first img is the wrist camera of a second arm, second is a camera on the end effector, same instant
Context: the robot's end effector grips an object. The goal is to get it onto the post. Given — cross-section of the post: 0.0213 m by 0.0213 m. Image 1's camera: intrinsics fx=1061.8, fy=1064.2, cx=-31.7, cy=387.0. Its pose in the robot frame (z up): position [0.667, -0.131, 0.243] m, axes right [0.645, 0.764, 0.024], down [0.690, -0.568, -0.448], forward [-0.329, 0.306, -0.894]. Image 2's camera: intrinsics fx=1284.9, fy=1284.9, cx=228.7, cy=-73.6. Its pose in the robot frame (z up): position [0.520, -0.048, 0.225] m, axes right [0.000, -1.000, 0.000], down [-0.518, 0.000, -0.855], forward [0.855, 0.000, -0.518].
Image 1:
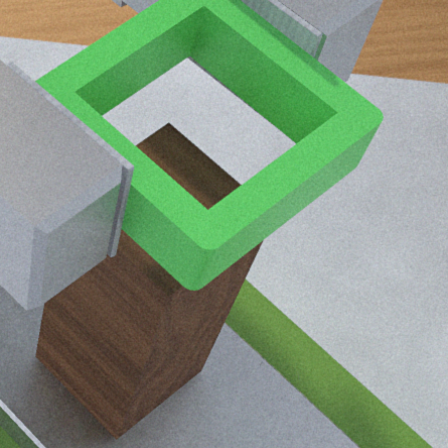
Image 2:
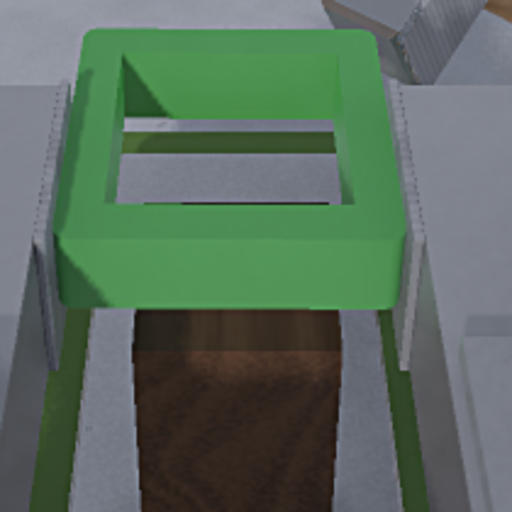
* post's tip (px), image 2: (236, 272)

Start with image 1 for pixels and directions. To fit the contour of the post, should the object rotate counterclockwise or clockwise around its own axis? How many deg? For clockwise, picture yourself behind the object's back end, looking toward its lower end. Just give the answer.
0.0°
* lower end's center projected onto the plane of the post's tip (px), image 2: (228, 271)

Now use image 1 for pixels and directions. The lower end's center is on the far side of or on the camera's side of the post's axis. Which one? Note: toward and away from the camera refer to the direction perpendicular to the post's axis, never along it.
far side
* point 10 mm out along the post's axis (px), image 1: (183, 160)
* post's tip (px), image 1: (168, 205)
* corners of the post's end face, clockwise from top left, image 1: (62, 196), (168, 122), (275, 214), (168, 296)

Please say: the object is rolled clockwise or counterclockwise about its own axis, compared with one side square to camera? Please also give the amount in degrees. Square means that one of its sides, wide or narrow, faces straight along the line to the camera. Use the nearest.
clockwise, 30.7°
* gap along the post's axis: 11.5 mm
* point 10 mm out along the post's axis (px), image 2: (237, 203)

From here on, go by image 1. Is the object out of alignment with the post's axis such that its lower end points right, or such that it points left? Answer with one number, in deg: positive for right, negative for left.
+0.2

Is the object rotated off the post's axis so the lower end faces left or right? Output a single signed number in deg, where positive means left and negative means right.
-0.2
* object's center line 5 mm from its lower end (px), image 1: (198, 124)
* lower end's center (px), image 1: (190, 149)
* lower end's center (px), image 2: (228, 191)
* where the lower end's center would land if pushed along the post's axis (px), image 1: (173, 202)
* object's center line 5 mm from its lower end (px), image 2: (229, 154)
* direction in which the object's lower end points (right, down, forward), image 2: [-0.01, 0.86, 0.52]
